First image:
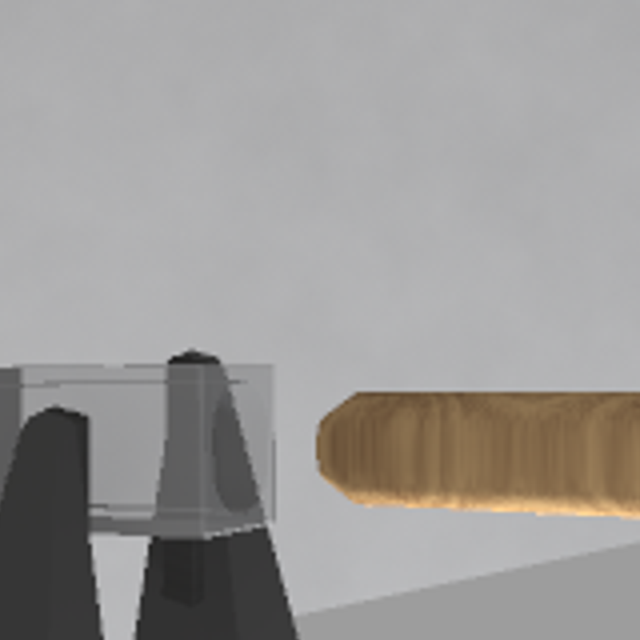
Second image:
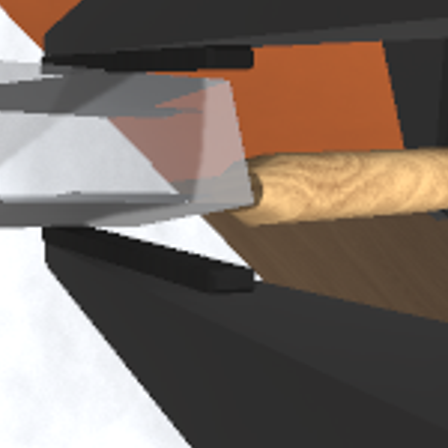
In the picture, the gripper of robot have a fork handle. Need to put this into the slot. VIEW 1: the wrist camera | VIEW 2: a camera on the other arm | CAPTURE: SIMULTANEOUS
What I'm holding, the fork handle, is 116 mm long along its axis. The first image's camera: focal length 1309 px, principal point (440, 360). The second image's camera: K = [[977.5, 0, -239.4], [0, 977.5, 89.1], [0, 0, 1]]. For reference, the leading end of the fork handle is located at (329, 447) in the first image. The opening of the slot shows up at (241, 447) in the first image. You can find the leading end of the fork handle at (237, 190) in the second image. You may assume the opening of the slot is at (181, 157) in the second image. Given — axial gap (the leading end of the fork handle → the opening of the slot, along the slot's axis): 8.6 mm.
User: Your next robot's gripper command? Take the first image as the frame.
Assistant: Swing the fork handle's tail end 2.9 deg farther from the camera, pivoting on its leading end. Shift the fork handle 4 mm closer to the camera. Then push it straight in.
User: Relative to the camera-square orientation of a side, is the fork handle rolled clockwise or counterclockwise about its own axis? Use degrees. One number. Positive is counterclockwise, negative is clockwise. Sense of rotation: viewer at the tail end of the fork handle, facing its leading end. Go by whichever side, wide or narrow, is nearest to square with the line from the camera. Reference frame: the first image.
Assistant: 3.8
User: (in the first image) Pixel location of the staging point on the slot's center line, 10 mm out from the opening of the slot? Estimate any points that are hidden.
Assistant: (322, 448)
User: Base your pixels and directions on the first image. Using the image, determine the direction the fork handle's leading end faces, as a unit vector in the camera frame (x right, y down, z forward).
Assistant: [-0.89, 0.01, 0.46]
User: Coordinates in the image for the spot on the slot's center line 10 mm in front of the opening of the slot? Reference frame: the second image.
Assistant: (239, 159)
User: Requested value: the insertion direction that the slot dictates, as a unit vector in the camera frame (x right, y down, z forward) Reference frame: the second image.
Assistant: [-0.90, -0.06, -0.42]
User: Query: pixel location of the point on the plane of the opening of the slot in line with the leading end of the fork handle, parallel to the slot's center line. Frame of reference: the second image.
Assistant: (188, 189)
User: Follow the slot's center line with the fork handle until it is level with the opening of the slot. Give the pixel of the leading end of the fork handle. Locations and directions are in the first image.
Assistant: (261, 446)
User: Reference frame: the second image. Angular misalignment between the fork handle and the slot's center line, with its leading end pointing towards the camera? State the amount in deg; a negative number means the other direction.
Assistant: 0.4
